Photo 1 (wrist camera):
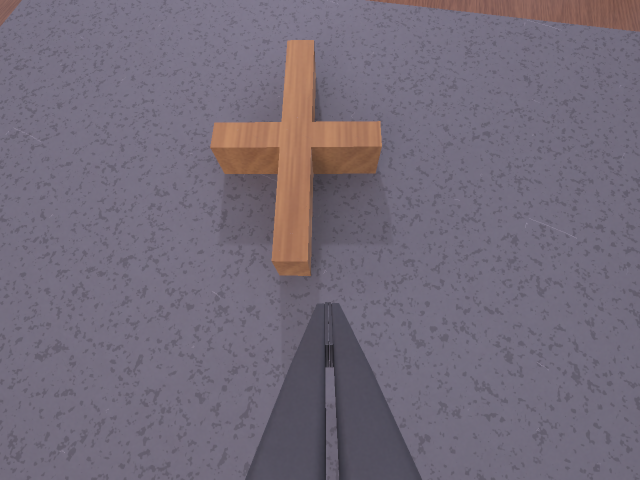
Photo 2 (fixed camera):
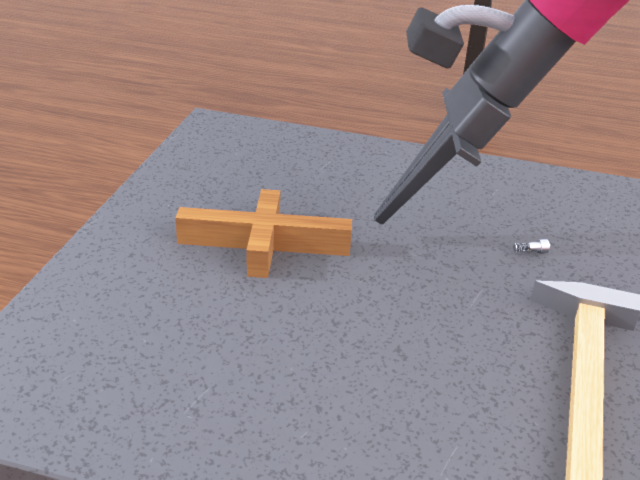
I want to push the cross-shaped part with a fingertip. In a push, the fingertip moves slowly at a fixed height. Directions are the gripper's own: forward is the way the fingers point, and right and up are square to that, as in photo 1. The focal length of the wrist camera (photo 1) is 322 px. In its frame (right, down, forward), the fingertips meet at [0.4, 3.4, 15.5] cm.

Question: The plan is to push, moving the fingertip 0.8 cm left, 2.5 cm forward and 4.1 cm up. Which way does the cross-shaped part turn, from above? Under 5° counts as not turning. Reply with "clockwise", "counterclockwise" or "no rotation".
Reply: no rotation

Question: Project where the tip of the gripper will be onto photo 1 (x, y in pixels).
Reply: [311, 221]

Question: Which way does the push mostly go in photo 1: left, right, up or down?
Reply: up

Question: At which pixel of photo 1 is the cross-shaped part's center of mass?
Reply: [298, 149]

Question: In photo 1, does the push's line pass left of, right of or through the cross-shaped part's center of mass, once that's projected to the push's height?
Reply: Through it

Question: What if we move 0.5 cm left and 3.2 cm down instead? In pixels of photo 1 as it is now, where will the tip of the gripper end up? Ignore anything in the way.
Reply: [319, 371]

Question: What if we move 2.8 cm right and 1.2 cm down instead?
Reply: [386, 333]

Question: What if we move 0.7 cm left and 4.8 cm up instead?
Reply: [309, 210]

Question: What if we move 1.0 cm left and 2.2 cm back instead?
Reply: [304, 332]

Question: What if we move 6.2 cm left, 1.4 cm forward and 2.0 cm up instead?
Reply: [206, 265]
